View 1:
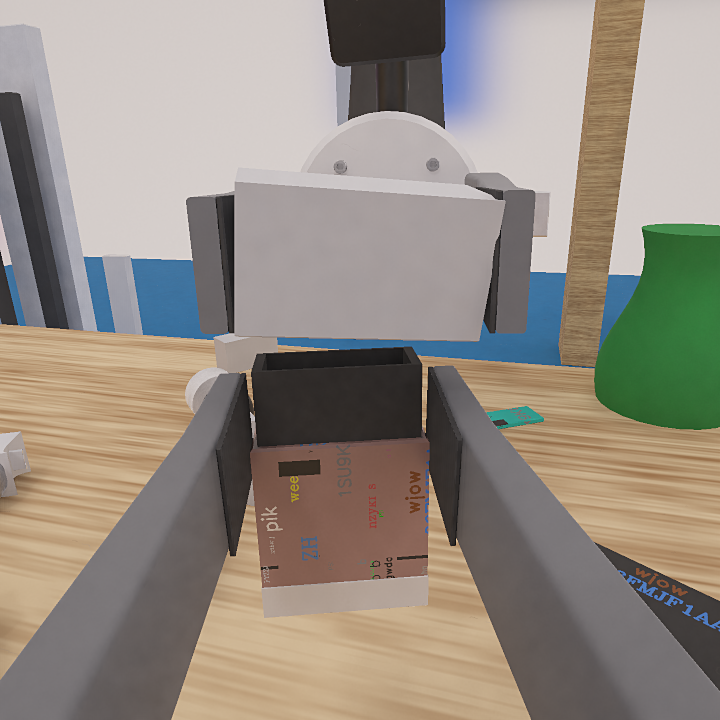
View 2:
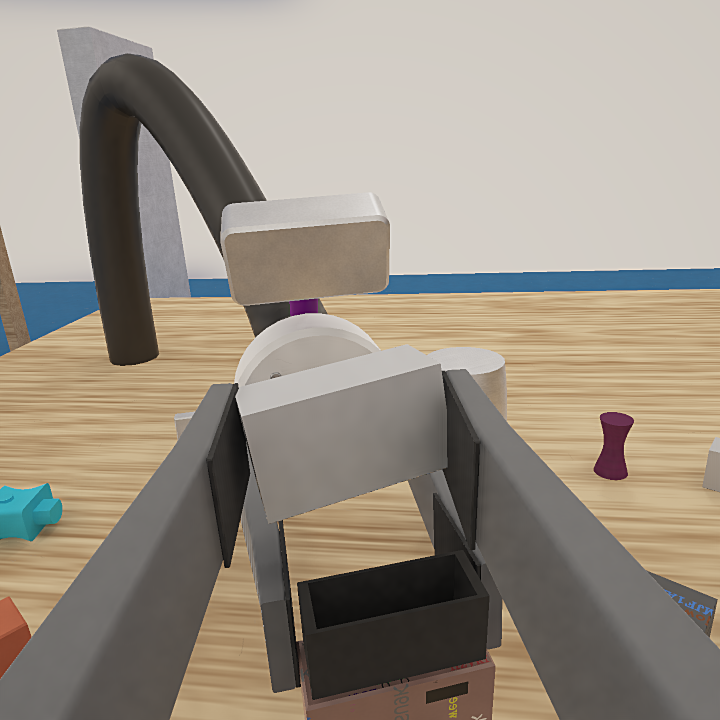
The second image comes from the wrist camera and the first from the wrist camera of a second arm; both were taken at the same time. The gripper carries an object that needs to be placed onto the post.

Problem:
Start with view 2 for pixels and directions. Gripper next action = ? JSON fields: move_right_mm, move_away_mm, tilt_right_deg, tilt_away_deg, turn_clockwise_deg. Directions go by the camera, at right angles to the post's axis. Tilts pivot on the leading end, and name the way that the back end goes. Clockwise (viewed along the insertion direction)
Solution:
{"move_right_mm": 7.2, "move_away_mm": -20.3, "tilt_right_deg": 7, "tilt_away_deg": -5, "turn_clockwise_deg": 5}
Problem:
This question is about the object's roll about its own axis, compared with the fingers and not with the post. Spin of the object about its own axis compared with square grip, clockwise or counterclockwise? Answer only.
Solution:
Counterclockwise
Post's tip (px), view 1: (336, 358)
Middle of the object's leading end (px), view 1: (353, 320)
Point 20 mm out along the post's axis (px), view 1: (332, 270)
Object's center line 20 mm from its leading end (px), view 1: (363, 210)
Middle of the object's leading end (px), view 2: (352, 475)
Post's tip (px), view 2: (390, 588)
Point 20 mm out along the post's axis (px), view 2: (388, 508)
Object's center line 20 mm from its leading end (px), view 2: (337, 394)
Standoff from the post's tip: 14.0 mm
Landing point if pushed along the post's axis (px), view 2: (355, 525)
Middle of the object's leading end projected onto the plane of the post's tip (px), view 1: (355, 391)
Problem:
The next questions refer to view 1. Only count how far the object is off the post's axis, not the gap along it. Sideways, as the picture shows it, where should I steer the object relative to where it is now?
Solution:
Further left
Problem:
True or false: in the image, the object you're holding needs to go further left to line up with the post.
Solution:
True
